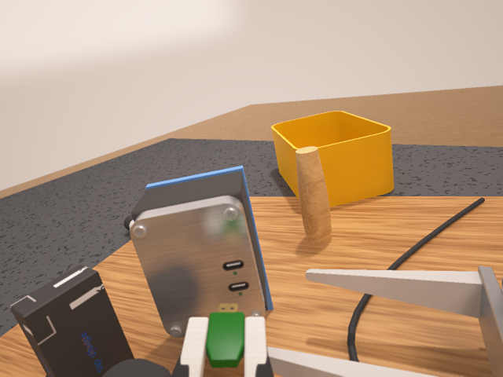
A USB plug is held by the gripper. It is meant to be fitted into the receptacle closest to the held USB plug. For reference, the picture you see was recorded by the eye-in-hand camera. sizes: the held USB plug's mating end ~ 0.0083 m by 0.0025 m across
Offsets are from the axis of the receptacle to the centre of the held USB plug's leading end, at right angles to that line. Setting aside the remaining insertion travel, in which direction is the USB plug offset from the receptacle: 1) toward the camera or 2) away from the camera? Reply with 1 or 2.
2
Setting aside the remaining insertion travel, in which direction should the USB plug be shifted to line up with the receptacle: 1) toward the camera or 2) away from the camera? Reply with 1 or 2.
1
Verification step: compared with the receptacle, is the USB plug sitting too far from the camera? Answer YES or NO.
YES
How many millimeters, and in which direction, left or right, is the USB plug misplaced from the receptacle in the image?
1 mm, left
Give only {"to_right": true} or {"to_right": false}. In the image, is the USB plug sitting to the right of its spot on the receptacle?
{"to_right": false}
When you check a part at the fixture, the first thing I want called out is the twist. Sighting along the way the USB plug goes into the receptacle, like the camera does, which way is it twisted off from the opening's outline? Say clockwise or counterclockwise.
clockwise
